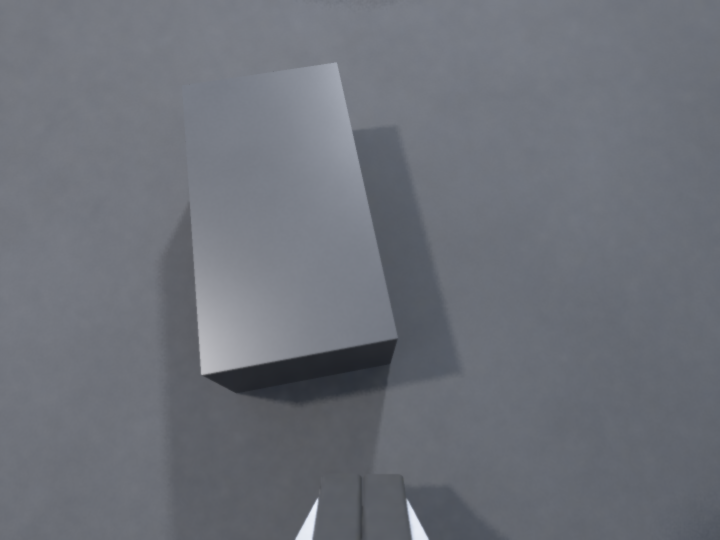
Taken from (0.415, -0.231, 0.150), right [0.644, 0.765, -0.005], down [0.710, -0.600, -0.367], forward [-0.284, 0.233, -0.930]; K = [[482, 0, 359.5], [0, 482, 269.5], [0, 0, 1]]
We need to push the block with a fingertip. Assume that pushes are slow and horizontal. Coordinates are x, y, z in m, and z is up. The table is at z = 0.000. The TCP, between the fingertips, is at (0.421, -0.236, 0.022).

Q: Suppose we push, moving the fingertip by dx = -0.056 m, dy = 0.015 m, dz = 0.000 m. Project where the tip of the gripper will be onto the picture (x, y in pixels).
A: (275, 286)

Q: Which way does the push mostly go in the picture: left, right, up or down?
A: up

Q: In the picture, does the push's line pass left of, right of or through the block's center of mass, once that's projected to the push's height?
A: Left of it

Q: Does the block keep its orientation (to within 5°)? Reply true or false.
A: false

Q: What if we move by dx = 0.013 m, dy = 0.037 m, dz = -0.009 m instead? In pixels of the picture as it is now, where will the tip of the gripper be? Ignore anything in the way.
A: (499, 431)
